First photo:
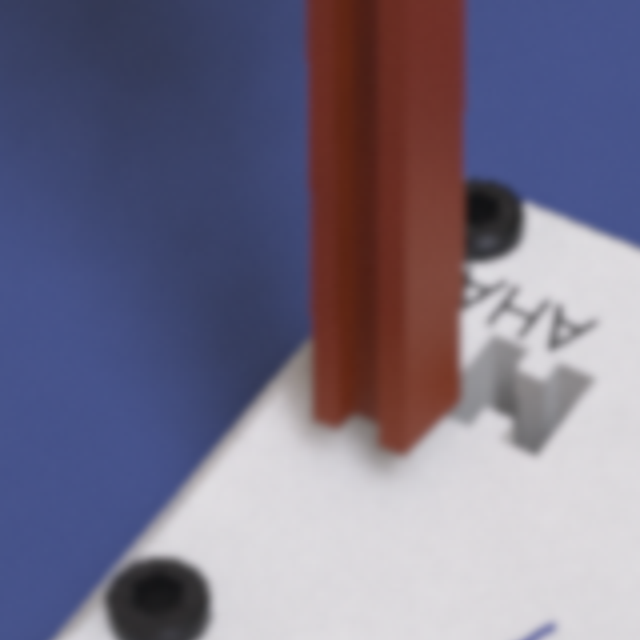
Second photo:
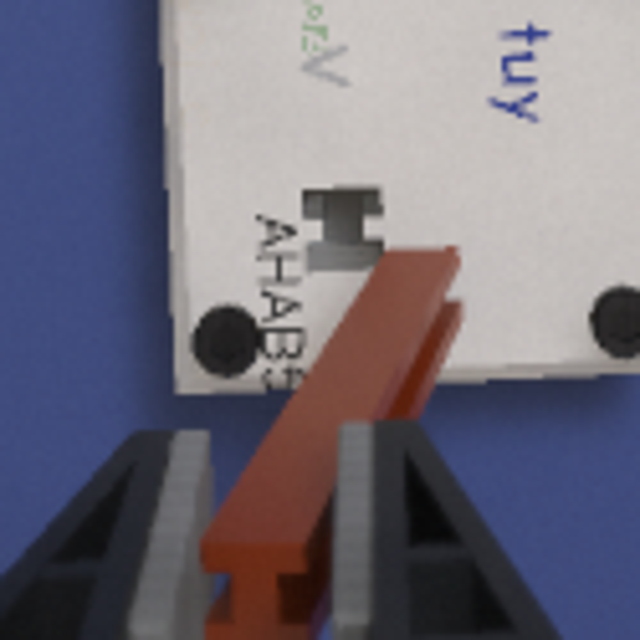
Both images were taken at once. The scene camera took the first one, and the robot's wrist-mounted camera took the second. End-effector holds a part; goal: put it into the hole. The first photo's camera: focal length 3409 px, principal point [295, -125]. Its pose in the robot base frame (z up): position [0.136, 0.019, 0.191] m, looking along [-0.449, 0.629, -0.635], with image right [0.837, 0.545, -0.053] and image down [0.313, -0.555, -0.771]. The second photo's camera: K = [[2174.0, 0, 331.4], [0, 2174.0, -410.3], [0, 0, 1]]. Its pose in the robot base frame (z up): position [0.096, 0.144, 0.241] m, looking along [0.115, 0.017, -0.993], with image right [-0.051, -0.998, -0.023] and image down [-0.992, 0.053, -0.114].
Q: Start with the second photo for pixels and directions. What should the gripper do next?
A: Tilt the part's back end 10° right and 4° toward the top of the picture, pivoting on its tip. Move the part 8.0 mm left and 4.6 mm toward the top of the picture. Then guide it straight in.
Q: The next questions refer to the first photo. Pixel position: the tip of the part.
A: [387, 412]
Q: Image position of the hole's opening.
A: [514, 394]
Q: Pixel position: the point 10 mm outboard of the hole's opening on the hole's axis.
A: [512, 289]
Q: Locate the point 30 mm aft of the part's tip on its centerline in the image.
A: [386, 16]
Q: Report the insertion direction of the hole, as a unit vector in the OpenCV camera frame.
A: [0.05, 0.77, 0.63]
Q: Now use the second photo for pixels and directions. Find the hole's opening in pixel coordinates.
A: [343, 229]
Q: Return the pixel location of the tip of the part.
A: [425, 283]
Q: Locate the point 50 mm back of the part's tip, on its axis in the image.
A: [323, 471]
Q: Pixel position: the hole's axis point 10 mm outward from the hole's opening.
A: [341, 248]
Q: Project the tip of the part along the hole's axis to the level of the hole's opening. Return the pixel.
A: [424, 277]
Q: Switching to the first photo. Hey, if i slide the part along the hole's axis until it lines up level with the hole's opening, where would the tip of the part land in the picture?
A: [389, 442]
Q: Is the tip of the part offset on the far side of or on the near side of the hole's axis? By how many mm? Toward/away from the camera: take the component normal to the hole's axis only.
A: Near side, 3.9 mm
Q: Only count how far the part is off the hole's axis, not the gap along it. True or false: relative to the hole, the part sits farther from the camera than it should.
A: False
